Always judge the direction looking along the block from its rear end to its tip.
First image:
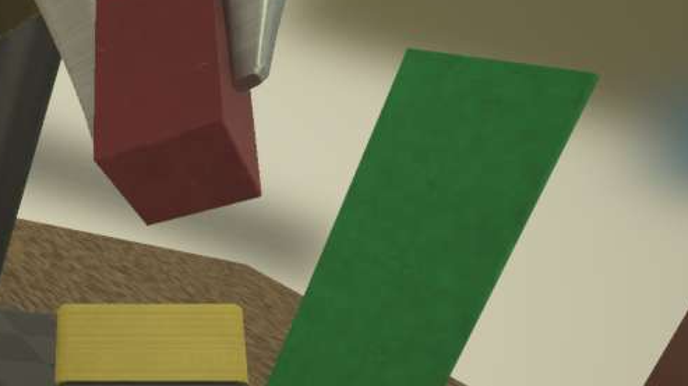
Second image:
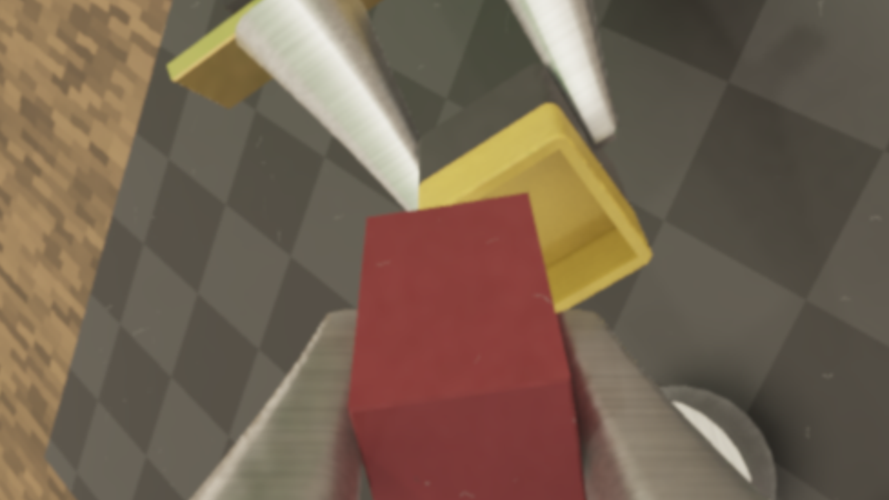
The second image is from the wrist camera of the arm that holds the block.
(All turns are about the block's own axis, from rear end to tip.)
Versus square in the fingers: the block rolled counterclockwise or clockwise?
counterclockwise
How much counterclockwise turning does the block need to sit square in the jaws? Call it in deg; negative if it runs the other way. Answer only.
-10
